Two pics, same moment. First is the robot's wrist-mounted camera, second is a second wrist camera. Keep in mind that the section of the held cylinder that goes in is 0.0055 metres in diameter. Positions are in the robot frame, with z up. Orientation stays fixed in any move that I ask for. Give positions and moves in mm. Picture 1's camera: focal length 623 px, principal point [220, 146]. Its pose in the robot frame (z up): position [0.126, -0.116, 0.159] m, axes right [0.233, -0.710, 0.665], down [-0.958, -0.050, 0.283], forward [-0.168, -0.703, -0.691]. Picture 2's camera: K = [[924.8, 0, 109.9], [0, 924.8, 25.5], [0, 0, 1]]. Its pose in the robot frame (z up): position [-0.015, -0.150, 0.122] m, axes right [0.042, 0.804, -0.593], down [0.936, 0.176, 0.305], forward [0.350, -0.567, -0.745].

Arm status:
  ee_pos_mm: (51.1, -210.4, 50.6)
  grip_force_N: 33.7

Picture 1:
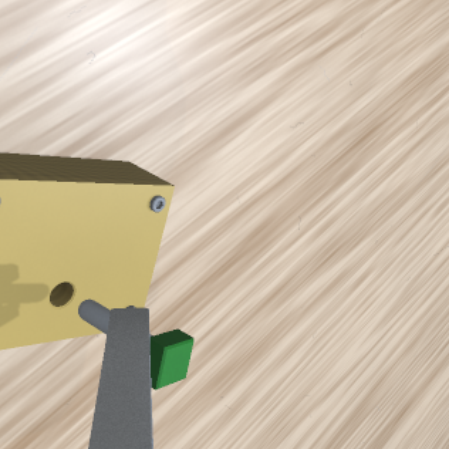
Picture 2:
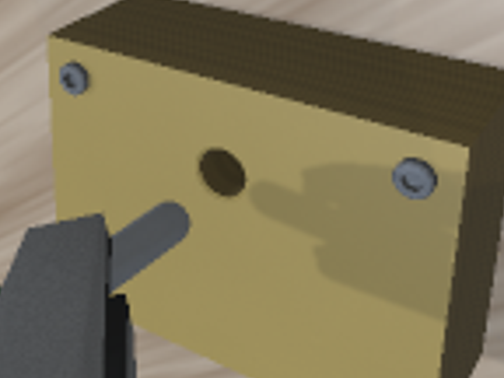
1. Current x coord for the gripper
51.1 mm

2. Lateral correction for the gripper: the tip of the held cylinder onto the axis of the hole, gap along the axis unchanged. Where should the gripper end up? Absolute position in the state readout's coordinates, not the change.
(49.7, -210.0, 50.6)
